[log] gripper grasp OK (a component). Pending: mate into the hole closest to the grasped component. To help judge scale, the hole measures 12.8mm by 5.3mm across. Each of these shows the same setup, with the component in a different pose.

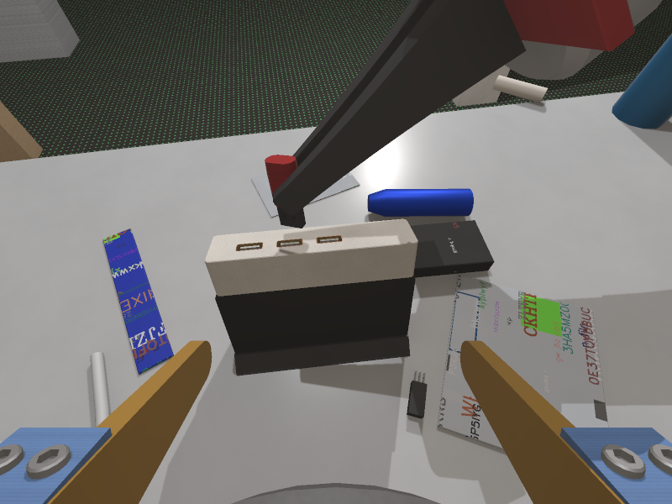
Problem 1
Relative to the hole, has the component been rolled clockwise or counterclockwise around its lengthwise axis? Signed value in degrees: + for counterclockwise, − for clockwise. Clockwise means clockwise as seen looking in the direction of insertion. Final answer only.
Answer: -28
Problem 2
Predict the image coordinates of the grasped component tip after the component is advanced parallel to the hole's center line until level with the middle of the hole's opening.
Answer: (295, 243)

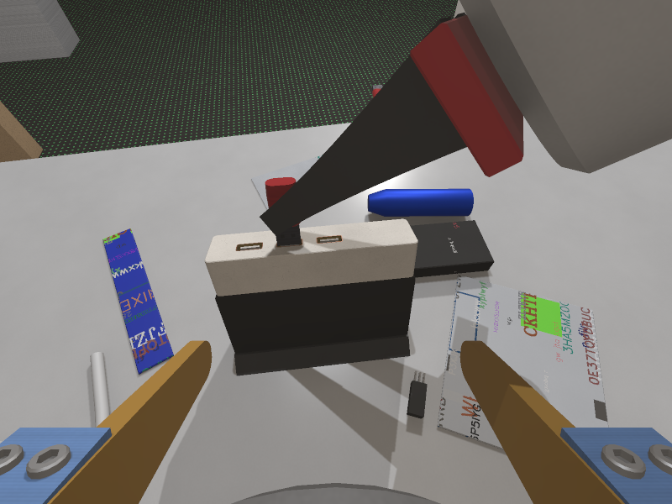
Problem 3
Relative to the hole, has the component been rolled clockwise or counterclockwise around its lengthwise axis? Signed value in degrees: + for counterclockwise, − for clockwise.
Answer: 0
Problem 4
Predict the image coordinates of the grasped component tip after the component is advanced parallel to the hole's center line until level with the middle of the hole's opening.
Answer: (289, 243)

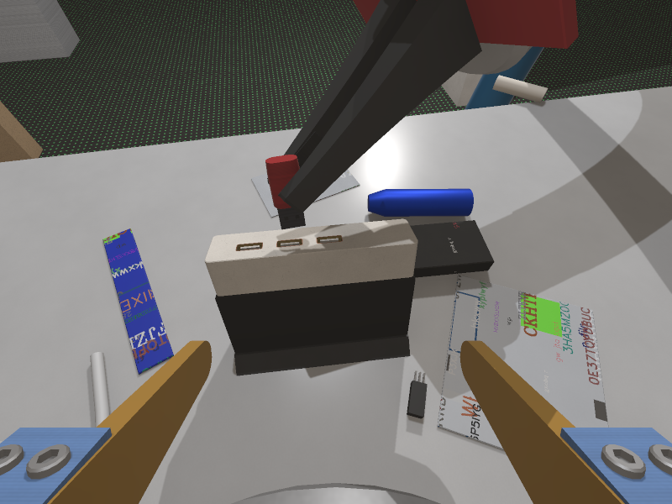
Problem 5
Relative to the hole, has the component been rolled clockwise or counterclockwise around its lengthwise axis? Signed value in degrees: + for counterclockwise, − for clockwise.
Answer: 6
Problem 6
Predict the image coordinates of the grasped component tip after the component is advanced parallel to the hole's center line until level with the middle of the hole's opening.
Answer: (295, 242)

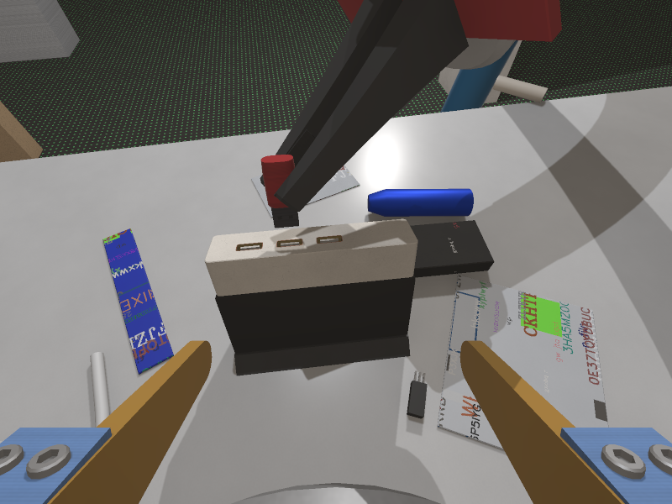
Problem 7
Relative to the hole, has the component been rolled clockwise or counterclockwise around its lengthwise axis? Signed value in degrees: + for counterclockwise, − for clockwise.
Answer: 0
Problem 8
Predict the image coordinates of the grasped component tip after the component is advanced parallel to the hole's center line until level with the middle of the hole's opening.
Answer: (289, 242)

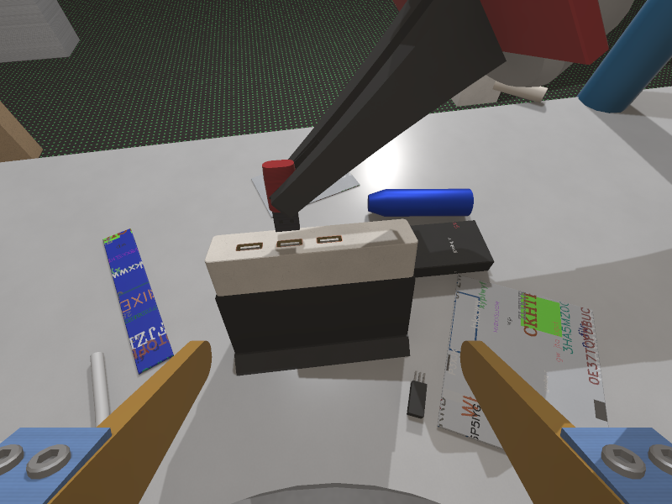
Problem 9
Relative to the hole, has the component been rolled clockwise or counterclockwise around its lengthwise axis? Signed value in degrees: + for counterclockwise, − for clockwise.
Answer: 0
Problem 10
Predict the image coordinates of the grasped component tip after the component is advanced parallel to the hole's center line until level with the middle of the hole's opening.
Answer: (290, 243)

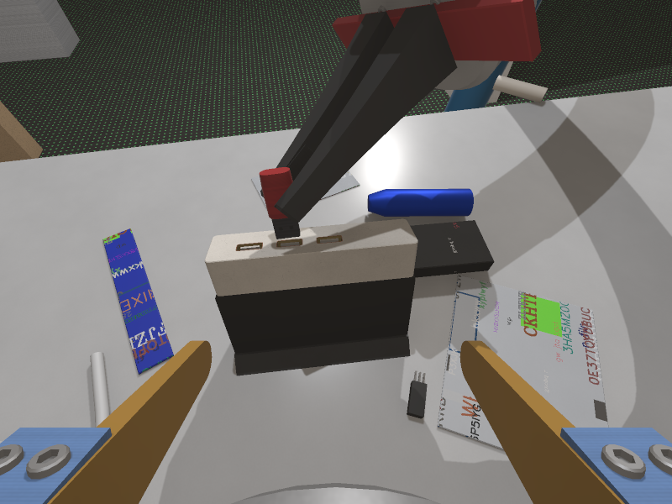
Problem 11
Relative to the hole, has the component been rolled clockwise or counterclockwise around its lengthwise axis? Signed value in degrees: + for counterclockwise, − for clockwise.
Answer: -3
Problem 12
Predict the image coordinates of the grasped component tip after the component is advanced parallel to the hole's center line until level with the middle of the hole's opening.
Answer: (289, 243)

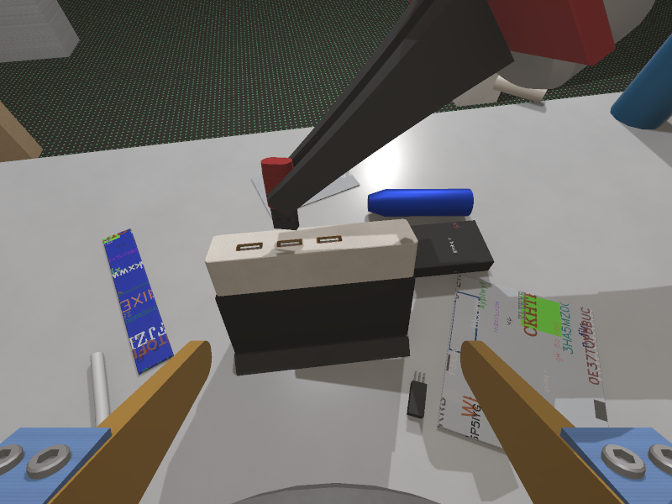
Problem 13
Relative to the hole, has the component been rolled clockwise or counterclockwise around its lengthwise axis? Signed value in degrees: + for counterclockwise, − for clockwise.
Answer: -19
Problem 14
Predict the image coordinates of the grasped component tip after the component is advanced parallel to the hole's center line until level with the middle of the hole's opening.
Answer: (289, 243)

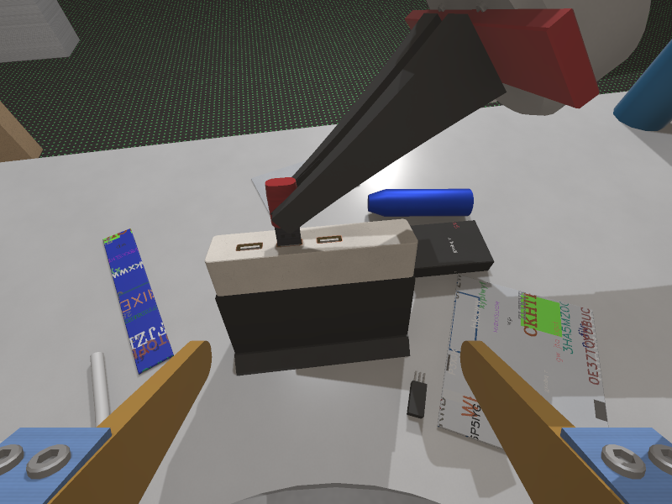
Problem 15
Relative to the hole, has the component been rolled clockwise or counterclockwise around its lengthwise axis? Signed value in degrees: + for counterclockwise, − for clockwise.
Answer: 0
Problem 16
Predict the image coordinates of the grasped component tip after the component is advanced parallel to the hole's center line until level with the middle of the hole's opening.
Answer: (289, 243)
